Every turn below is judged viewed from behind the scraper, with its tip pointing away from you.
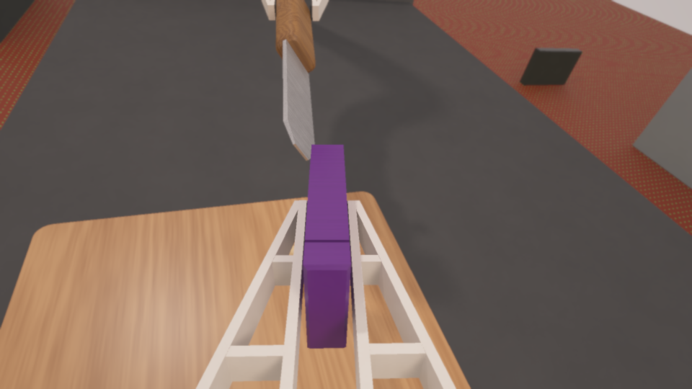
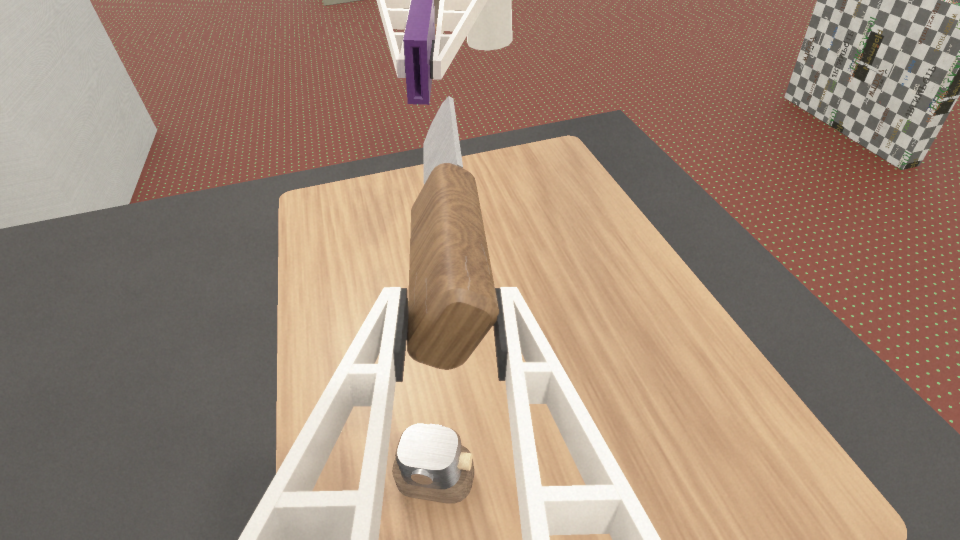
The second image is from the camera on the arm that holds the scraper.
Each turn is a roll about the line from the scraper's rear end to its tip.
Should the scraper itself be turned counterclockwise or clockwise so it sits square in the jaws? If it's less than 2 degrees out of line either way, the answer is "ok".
counterclockwise

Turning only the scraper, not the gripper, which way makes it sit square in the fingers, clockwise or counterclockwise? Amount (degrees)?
counterclockwise, 27.9 degrees

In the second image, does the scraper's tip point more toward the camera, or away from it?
away
